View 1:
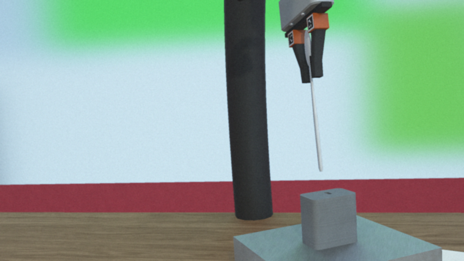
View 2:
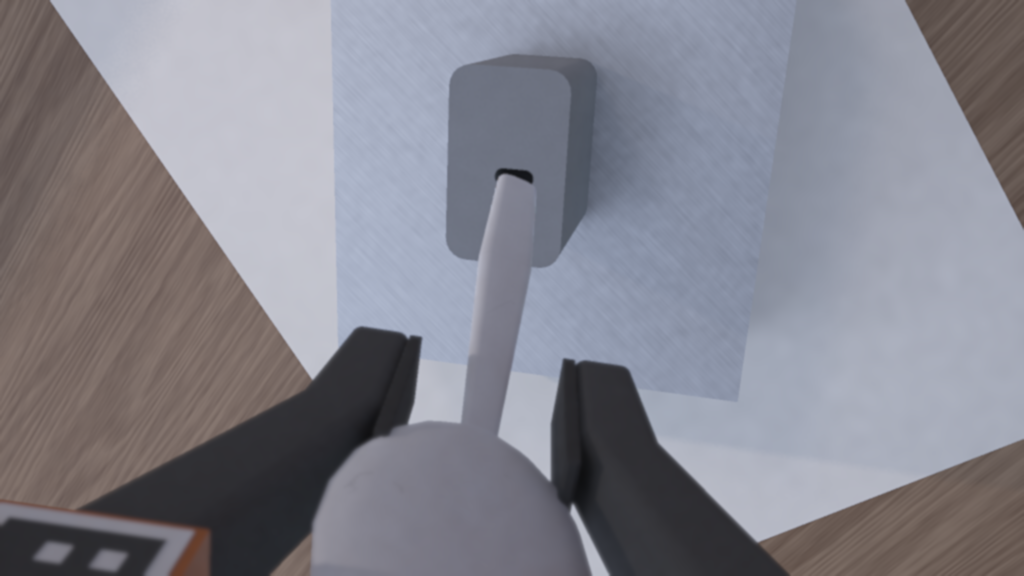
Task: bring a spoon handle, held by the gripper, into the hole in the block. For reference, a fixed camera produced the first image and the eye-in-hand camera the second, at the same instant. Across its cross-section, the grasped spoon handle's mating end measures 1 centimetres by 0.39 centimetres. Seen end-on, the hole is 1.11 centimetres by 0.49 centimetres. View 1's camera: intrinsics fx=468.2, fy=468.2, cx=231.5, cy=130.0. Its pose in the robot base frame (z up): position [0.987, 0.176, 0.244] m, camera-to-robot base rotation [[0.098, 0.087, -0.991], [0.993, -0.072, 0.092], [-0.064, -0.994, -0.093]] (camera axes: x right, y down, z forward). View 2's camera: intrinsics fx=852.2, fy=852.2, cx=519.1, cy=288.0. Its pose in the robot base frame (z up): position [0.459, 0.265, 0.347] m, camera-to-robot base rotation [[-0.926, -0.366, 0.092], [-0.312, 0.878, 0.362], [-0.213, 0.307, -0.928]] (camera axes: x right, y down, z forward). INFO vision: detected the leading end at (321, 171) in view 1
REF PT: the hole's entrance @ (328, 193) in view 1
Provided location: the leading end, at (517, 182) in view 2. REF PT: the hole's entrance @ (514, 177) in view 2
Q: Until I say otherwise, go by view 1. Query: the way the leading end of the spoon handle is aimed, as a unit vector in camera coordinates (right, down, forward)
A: [0.09, 0.99, -0.09]
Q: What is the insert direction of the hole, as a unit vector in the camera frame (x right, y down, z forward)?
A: [0.06, 0.99, 0.09]
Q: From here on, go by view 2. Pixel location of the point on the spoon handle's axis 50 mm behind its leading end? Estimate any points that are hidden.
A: (507, 247)
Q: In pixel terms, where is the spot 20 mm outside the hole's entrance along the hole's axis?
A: (496, 192)
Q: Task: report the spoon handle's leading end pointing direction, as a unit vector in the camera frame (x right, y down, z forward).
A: [0.04, -0.36, 0.93]
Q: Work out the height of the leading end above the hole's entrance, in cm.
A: 2.3 cm
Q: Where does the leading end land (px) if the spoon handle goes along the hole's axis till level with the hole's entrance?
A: (536, 166)
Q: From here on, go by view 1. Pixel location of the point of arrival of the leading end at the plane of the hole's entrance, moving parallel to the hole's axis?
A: (322, 192)
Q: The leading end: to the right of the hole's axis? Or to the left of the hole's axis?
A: Left
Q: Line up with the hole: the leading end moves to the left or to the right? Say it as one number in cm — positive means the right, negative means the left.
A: 0.6
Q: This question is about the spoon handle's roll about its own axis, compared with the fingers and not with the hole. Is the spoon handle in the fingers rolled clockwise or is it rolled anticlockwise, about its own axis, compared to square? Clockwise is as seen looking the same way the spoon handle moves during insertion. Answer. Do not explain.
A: Clockwise
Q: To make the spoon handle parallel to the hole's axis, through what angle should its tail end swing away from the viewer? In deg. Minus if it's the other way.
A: -10
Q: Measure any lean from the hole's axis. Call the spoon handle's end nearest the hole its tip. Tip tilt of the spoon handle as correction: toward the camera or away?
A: As correction, the tip should be tilted 10° away from the camera.
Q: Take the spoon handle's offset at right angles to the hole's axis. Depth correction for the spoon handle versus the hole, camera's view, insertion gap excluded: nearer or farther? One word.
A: nearer
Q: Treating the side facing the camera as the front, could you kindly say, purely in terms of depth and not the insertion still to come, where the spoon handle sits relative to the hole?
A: Behind it
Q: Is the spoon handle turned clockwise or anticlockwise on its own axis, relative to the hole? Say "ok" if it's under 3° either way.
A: Clockwise
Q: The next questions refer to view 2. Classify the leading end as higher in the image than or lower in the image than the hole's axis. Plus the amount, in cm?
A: Higher, 0.3 cm
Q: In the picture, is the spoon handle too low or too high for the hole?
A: It's too high in the picture.
